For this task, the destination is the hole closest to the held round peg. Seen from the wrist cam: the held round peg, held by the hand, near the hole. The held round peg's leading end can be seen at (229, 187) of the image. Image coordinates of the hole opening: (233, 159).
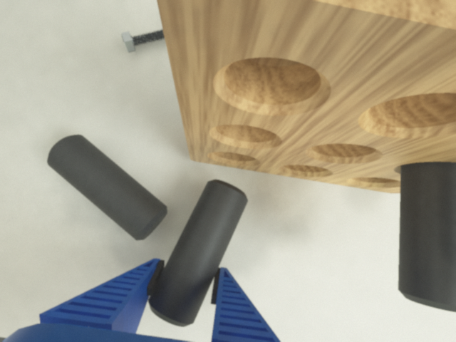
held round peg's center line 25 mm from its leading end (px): (204, 240)
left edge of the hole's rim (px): (211, 156)
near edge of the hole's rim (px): (234, 154)
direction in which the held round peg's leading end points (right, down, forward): [0.42, -0.87, 0.27]
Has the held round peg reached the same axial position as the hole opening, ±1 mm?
no
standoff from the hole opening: 13.2 mm
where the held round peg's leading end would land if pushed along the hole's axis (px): (233, 159)
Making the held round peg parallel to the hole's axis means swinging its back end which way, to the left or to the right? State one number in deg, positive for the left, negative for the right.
-16.6
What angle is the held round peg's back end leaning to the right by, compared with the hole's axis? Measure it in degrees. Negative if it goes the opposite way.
-16.6
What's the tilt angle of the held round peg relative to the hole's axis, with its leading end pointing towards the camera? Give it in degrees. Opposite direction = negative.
-5.6
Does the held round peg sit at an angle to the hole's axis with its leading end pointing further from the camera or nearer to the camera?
further
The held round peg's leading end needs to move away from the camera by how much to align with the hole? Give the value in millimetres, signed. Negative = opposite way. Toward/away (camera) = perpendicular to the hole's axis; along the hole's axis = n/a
0.0
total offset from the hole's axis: 0.1 mm
